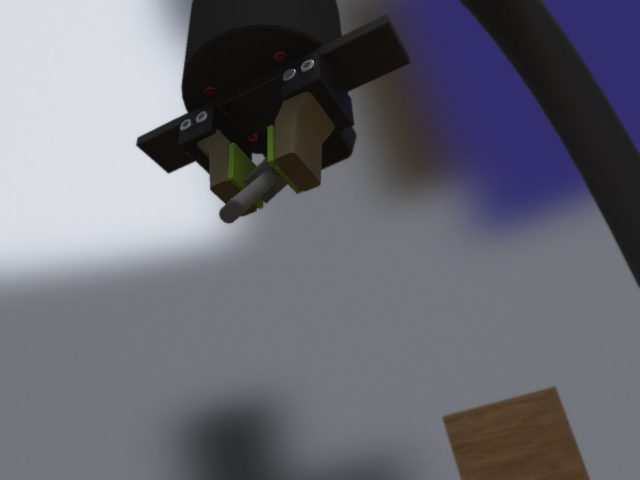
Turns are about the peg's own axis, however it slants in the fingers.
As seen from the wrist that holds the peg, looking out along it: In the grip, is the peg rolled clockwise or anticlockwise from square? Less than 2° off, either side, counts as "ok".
Clockwise
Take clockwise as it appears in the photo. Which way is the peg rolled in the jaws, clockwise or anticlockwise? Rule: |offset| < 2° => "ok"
Anticlockwise
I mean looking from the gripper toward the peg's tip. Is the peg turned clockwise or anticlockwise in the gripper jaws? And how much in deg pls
Clockwise, 18.5°
